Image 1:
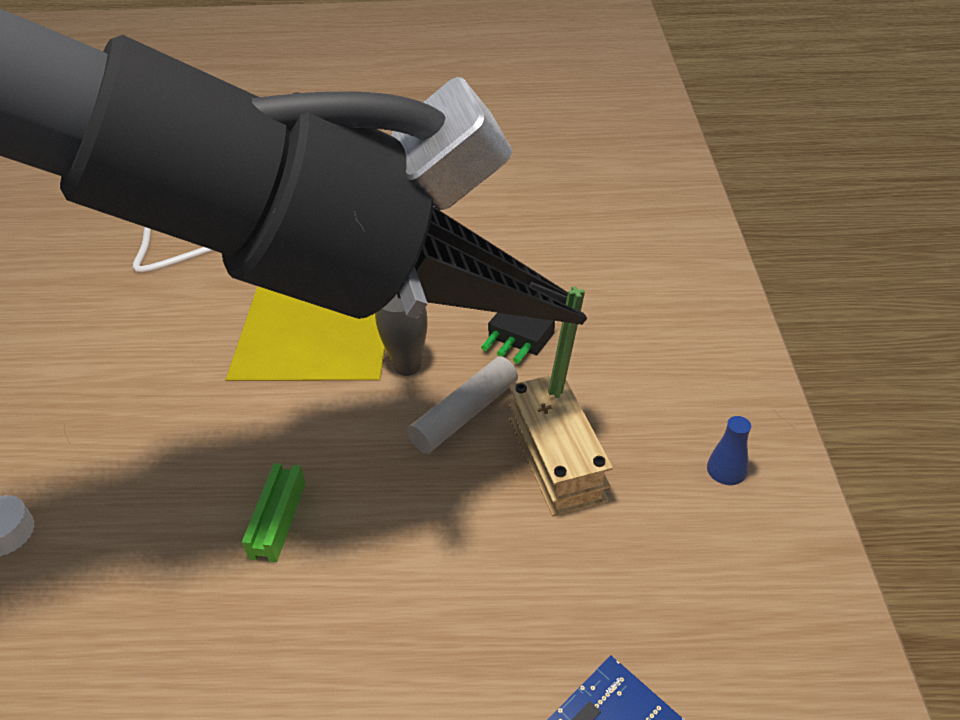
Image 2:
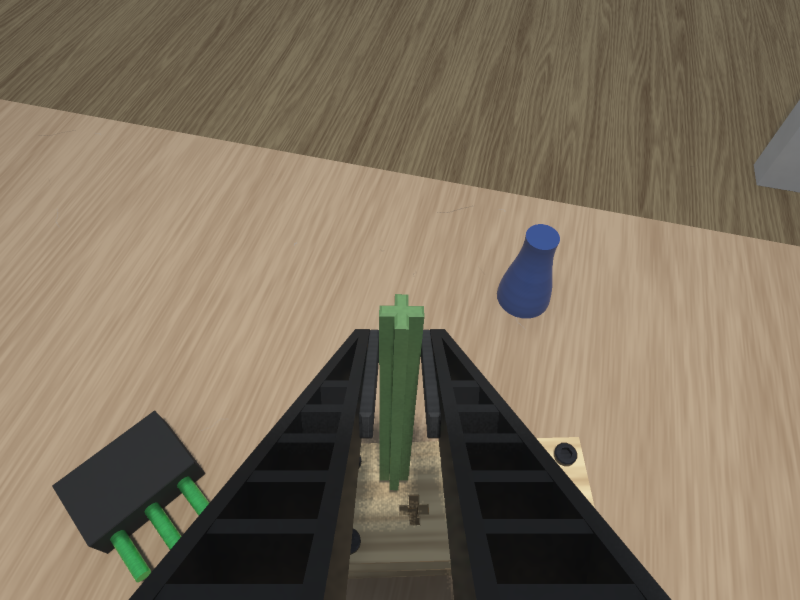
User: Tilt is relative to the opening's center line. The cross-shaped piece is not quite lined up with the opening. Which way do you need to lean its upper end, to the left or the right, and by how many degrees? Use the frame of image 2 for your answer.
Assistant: To the left, 1.6°
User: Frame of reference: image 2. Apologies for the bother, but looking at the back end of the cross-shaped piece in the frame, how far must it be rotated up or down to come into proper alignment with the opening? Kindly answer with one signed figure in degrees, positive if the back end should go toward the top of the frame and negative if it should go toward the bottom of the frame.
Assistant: -6.3°
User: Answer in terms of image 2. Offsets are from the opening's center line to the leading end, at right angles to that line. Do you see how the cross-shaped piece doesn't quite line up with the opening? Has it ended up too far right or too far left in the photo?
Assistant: It's ended up too far left.
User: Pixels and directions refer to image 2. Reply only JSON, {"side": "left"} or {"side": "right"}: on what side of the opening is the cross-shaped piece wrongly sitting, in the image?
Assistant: {"side": "left"}
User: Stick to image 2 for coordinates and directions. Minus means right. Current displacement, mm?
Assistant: 6 mm
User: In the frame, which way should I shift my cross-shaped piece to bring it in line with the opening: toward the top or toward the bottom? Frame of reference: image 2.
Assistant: bottom
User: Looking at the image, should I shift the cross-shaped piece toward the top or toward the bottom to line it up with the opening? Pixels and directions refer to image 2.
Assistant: Shift it toward the bottom of the image.
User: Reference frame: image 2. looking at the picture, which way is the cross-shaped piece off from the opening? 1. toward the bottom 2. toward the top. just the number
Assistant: 2
